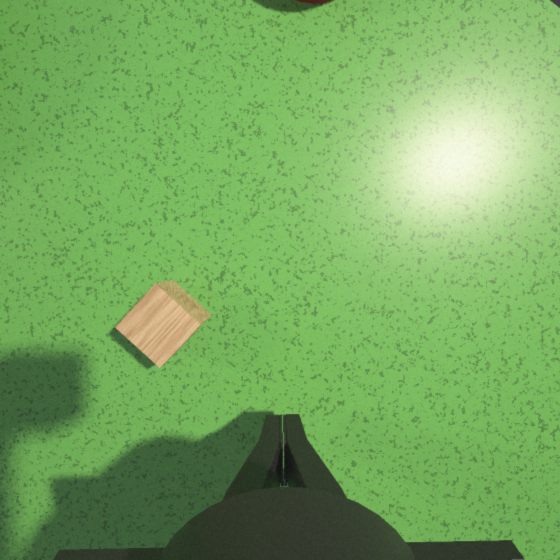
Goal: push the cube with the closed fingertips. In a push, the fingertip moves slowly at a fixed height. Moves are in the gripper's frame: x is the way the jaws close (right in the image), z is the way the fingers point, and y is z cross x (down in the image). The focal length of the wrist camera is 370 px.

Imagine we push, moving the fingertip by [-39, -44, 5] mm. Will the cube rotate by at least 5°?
Yes.
